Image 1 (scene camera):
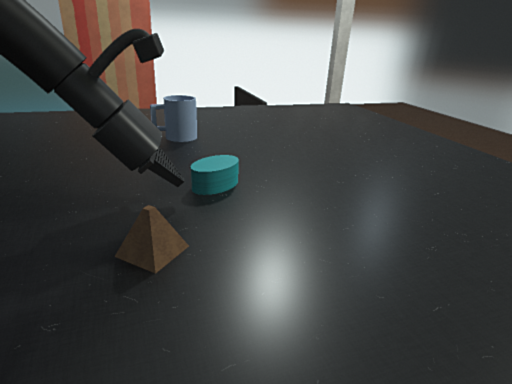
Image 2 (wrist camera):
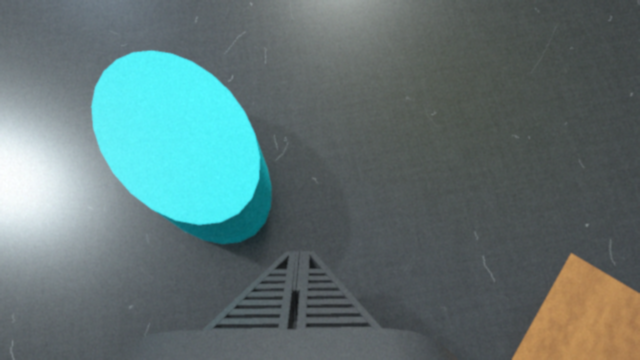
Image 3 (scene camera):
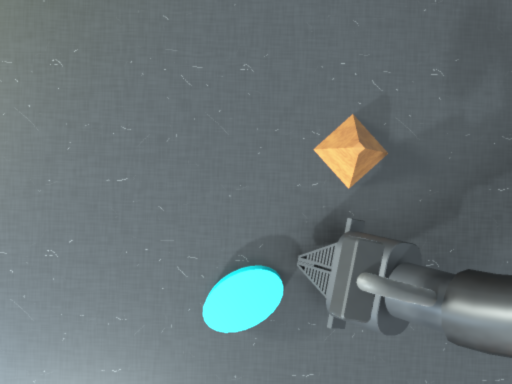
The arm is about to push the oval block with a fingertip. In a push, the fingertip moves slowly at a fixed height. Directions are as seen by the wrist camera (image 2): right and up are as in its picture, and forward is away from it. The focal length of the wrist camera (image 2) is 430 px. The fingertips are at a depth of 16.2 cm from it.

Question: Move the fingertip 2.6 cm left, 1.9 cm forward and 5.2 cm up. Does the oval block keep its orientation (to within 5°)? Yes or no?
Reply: No
